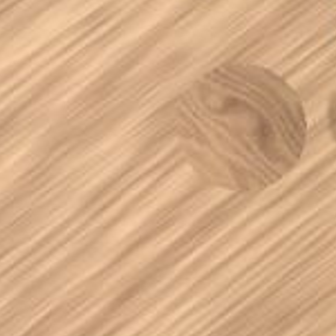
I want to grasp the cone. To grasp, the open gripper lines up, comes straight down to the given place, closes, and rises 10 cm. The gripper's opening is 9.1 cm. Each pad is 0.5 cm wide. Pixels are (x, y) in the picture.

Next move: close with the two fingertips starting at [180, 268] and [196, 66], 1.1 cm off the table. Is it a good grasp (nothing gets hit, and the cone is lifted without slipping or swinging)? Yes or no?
No
